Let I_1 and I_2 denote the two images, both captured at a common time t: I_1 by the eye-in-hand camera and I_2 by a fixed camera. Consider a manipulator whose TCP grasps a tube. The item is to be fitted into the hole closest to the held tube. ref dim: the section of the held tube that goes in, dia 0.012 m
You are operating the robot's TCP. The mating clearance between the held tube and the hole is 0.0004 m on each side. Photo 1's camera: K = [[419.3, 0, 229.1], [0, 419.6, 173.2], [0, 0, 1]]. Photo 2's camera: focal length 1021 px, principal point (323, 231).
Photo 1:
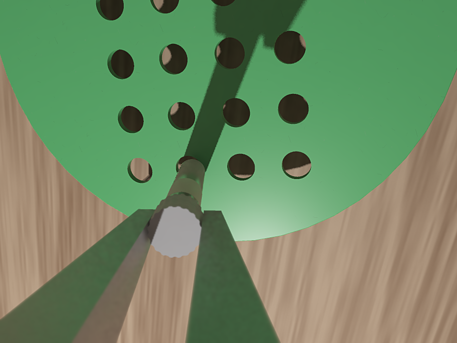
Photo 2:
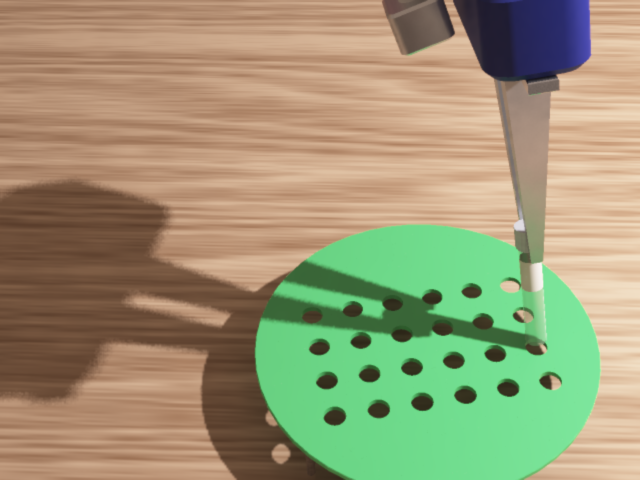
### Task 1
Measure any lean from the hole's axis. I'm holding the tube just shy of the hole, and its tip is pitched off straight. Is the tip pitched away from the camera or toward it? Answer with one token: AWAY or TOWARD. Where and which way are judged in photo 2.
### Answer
TOWARD
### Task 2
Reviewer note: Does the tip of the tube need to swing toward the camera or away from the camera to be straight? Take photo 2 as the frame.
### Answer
The tip needs to swing 11° away from the camera.
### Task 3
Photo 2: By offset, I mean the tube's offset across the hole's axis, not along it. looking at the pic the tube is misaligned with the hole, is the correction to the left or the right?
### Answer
to the right
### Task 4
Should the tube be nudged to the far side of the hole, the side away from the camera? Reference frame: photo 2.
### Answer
No
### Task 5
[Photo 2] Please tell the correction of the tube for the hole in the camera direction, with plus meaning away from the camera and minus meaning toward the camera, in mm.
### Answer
-2 mm
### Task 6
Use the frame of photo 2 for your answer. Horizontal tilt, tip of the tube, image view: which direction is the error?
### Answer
Right
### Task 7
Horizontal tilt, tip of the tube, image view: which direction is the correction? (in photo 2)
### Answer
Left
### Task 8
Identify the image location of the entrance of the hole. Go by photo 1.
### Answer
(188, 169)
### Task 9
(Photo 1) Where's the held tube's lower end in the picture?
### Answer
(192, 171)
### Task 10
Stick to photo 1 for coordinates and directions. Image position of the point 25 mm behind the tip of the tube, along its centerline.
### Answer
(188, 184)
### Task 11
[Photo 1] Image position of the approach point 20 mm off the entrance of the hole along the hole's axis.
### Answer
(174, 184)
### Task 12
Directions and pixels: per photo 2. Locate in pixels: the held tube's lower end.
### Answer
(536, 340)
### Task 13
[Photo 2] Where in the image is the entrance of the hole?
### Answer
(536, 346)
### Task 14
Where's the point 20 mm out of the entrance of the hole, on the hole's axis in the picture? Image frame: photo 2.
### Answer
(540, 324)
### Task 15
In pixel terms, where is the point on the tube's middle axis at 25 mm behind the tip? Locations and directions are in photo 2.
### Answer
(533, 305)
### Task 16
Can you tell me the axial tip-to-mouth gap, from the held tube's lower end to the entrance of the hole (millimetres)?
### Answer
3
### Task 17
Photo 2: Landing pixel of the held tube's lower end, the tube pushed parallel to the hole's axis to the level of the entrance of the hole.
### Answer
(535, 343)
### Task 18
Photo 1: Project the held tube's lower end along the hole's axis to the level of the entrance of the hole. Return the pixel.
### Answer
(194, 169)
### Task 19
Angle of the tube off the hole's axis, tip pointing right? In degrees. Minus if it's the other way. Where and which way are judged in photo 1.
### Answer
-14
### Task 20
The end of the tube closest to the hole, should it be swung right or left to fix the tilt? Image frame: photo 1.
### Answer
It should be swung right.
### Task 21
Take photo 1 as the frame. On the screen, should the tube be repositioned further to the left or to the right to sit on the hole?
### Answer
It should be repositioned further to the left.
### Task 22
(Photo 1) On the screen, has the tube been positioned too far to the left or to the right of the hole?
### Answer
It has been positioned too far to the right.
